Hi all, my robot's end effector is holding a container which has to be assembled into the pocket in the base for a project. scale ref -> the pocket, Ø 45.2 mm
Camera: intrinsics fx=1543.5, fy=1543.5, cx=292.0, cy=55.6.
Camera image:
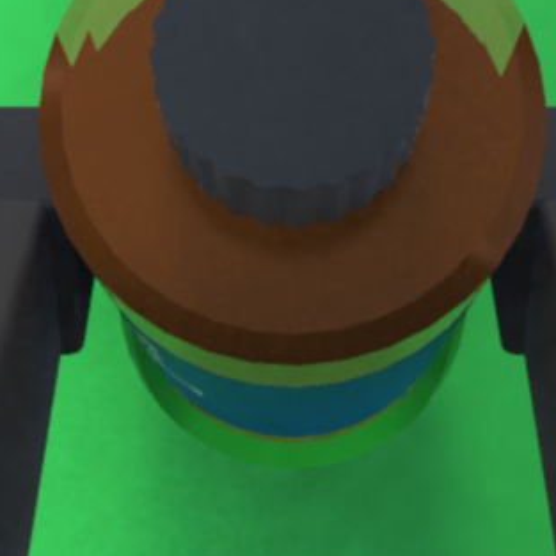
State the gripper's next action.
It's lined up and straight, so push it straight in.
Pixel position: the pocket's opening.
(293, 288)
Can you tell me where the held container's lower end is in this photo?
(292, 287)
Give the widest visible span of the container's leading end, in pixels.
273
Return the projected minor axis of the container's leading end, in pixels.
271
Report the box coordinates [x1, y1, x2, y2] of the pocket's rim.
[120, 122, 466, 467]
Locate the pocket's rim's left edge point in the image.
(119, 288)
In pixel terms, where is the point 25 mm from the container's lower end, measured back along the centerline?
(292, 249)
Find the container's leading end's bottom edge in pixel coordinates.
(292, 427)
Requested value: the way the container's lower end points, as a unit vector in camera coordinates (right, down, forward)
[0.00, 0.31, 0.95]
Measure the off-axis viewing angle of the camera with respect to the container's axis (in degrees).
10
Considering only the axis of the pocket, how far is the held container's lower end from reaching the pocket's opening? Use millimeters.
Unclear from nearly end-on: roughly 4 to 25 mm. A side view would settle it.
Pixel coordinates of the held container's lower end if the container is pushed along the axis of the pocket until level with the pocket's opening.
(292, 296)
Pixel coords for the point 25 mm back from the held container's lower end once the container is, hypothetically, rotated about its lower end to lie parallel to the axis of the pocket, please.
(293, 248)
